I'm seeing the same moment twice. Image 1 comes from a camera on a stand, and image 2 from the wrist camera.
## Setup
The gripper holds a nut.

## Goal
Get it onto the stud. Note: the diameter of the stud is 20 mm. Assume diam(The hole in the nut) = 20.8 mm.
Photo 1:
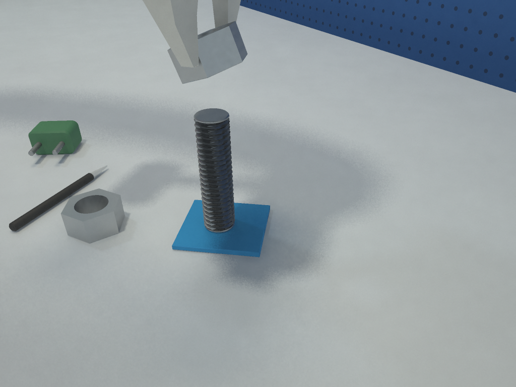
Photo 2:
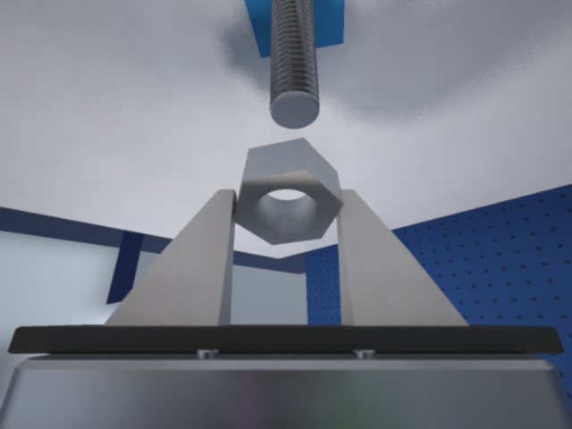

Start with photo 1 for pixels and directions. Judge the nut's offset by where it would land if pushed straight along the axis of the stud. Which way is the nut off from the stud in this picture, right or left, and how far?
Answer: Right, 3.9 mm

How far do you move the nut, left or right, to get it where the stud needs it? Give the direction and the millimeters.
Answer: 3.9 mm left

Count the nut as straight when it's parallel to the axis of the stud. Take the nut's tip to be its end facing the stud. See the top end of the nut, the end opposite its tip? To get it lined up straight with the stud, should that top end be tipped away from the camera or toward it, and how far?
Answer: Toward the camera, 8.6 degrees.

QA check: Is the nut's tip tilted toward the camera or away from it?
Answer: The tip is tilted 8.6° toward the camera.

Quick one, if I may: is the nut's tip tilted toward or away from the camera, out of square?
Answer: Toward

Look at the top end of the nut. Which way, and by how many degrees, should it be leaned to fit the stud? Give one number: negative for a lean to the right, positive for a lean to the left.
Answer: -18.9°

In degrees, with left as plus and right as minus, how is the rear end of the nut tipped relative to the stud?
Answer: +18.9°

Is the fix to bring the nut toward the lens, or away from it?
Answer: Away from the lens, 5.4 mm.

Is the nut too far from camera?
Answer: No

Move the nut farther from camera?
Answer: Yes
